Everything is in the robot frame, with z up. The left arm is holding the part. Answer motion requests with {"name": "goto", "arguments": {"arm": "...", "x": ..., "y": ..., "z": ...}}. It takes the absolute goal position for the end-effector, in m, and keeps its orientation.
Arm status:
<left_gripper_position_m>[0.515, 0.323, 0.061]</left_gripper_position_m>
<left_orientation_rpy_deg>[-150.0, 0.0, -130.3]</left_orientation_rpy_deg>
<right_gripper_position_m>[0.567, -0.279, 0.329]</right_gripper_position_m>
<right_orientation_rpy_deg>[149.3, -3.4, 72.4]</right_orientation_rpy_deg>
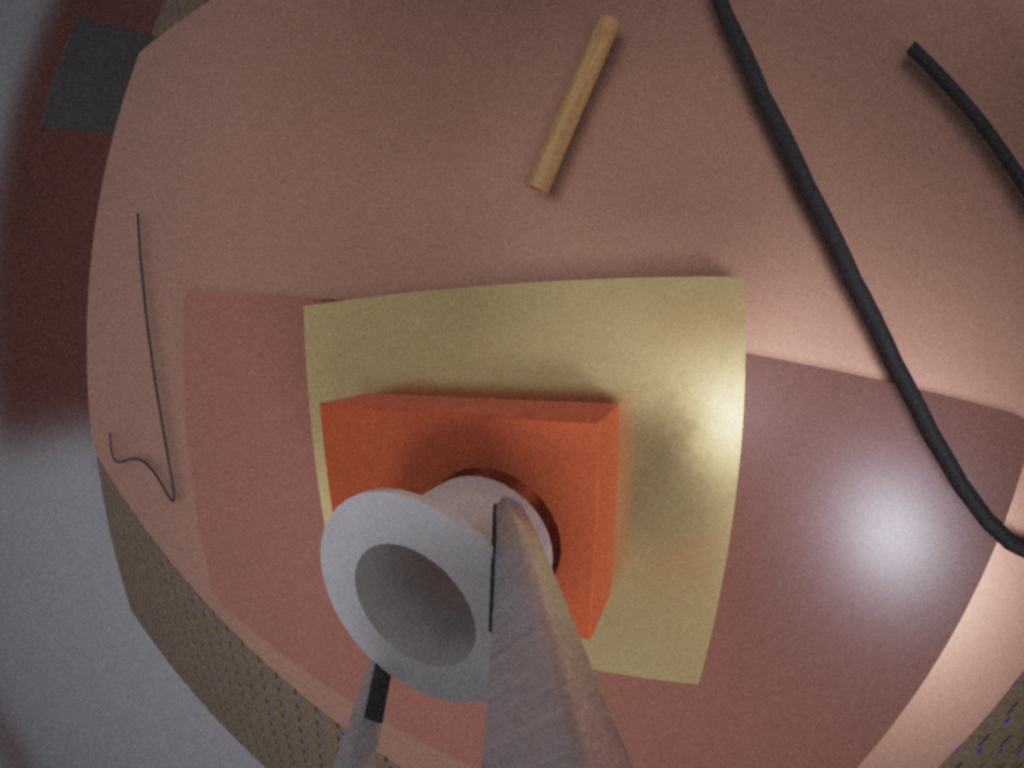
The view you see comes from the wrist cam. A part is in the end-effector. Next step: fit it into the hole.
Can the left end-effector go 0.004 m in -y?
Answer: {"name": "goto", "arguments": {"arm": "left", "x": 0.515, "y": 0.319, "z": 0.061}}
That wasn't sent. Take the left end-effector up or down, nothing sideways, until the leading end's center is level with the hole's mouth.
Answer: {"name": "goto", "arguments": {"arm": "left", "x": 0.515, "y": 0.323, "z": 0.057}}
